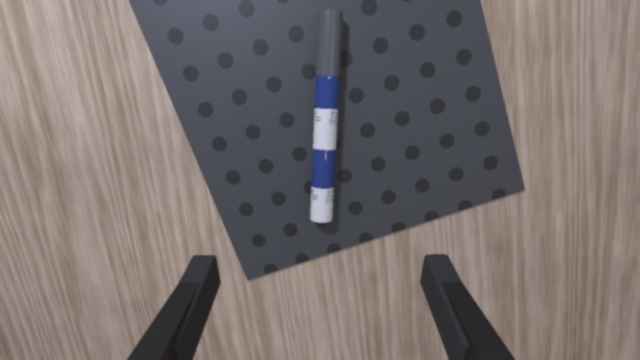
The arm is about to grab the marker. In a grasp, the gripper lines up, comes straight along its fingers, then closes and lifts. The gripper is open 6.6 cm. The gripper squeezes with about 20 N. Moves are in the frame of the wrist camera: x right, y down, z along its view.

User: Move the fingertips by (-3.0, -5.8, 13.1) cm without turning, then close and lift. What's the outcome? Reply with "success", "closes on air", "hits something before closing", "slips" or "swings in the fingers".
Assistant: hits something before closing

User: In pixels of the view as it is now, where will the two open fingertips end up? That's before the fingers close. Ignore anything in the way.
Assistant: (231, 139) and (323, 139)

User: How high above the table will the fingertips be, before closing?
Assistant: 0.4 cm

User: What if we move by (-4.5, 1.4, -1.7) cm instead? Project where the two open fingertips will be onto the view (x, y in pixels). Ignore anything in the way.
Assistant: (38, 335) and (276, 334)

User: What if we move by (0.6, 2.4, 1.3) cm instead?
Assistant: (245, 325) and (426, 324)

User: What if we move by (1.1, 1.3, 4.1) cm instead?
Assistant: (270, 274) and (418, 274)

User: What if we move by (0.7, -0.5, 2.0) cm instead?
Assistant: (252, 243) and (424, 242)
